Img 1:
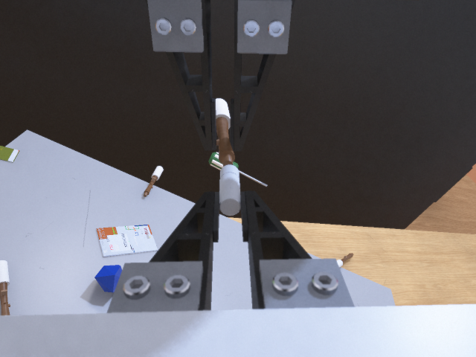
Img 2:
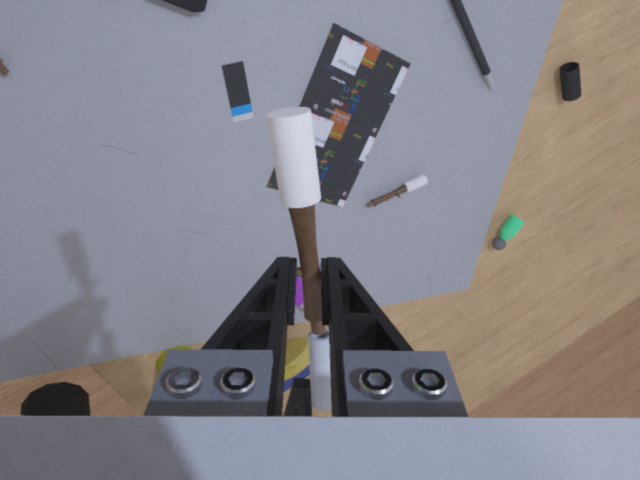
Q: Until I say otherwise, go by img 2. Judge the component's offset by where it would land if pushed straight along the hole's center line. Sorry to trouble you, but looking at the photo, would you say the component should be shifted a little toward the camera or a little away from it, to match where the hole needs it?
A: away
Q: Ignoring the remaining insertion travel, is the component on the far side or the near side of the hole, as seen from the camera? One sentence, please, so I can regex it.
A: It is on the near side.
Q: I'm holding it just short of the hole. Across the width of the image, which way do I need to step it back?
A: To the right.
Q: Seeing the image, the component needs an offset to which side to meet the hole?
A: The right
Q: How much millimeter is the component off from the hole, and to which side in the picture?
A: 0.6 mm to the left
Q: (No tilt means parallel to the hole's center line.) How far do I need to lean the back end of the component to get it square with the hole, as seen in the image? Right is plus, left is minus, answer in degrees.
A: 5°
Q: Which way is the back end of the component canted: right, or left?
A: It's canted left.
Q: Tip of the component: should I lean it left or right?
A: Left.
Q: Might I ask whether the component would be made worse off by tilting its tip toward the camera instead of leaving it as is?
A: No
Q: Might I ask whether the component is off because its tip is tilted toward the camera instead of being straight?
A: No
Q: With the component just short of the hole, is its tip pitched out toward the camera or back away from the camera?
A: Back away from the camera
